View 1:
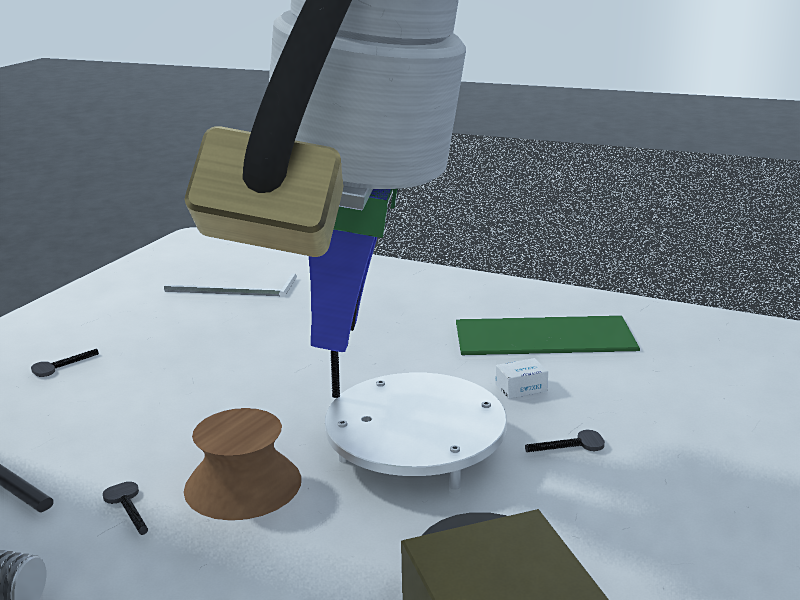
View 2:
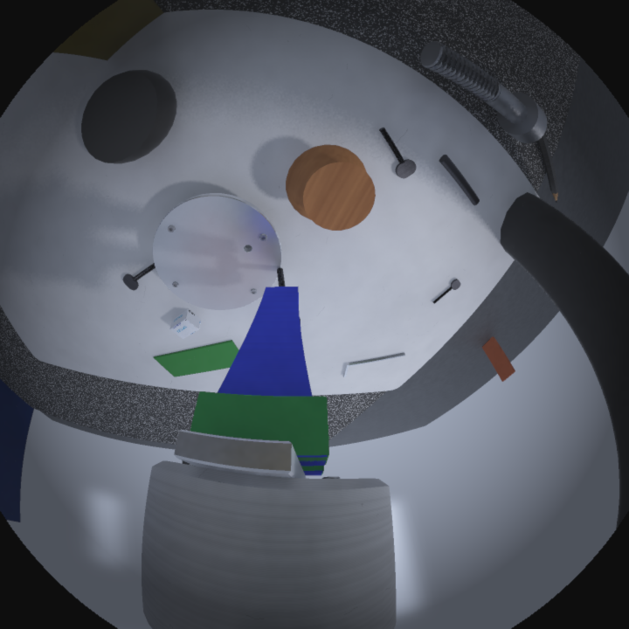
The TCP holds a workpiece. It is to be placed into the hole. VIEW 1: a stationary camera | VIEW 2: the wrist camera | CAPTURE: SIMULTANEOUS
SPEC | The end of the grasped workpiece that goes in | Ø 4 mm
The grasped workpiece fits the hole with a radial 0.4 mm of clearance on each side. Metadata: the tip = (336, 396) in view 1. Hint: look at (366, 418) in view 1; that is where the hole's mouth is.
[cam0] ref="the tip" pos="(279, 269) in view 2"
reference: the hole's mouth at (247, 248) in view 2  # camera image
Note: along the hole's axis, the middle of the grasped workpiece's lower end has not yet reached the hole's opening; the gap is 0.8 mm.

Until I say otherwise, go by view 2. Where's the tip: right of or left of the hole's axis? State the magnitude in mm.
19.4 mm right
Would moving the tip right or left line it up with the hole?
left
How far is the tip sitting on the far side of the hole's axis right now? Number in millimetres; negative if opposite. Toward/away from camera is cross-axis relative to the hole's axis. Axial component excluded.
+15.1
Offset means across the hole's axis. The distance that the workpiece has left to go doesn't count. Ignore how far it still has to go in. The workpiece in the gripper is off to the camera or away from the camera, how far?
Away from the camera, 15.1 mm.
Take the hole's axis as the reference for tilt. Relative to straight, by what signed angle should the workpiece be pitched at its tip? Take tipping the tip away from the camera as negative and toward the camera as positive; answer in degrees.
-6.7°
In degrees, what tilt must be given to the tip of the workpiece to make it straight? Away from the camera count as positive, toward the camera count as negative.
+6.7°
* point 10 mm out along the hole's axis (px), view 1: (365, 399)
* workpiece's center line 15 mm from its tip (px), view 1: (335, 366)
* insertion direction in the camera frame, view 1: [0.02, 0.91, 0.41]
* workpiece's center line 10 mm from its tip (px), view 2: (281, 280)
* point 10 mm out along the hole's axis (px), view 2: (246, 257)
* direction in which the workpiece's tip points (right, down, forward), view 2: [-0.18, -0.79, 0.59]
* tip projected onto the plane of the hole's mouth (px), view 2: (279, 268)
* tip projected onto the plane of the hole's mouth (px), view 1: (336, 398)
